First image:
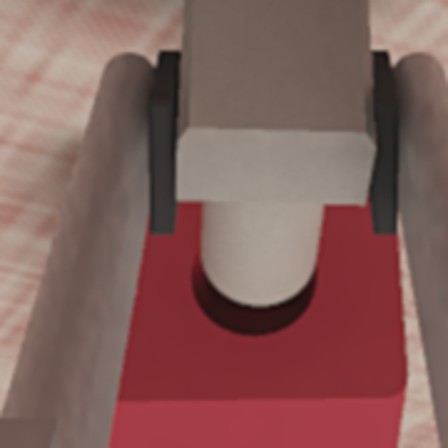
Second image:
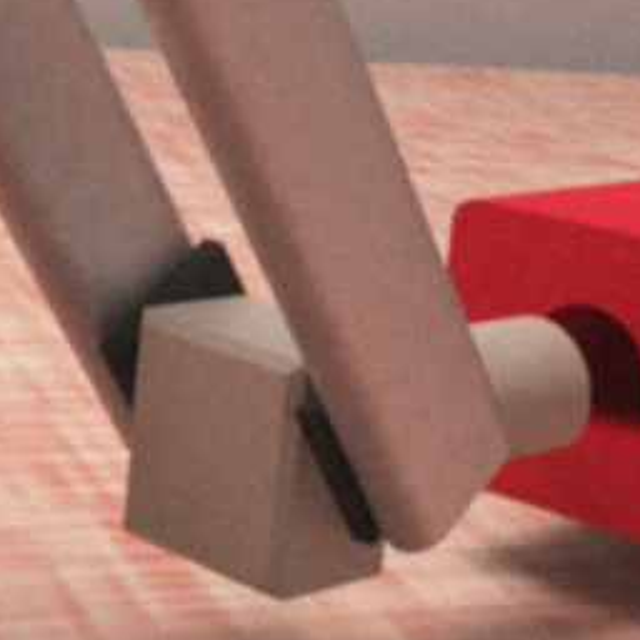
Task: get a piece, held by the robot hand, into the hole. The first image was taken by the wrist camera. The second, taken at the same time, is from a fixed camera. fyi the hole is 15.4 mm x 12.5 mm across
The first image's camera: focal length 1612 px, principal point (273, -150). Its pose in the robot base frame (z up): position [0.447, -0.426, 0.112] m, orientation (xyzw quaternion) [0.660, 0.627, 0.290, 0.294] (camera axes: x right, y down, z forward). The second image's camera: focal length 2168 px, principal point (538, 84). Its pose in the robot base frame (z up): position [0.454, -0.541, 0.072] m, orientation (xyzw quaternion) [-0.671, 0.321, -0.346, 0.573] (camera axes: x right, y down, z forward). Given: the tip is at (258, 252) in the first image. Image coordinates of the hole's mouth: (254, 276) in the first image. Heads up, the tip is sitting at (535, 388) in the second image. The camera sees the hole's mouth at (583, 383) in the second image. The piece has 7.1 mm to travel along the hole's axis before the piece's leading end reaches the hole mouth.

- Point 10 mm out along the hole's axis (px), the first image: (253, 236)
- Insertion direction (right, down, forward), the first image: [0.00, 0.66, 0.75]
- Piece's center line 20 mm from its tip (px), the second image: (388, 416)
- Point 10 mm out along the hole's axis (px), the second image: (520, 398)
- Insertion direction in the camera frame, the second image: [0.59, -0.03, 0.80]
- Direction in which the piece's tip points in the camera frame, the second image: [0.63, -0.01, 0.78]
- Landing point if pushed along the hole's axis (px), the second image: (578, 377)
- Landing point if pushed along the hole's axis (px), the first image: (259, 279)
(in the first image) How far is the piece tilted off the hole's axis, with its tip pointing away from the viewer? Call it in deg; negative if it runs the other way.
0.4
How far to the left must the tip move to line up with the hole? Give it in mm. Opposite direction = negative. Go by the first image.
1
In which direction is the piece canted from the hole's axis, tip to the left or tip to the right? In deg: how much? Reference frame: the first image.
Left, 2.9°
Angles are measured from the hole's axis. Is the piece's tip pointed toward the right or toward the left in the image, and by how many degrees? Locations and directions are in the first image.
Toward the left, 2.9°
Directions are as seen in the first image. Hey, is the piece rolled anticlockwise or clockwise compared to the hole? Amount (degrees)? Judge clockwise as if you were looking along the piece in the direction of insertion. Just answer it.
Clockwise, 0.9°
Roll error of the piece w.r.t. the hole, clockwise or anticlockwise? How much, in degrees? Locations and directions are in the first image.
Clockwise, 0.9°
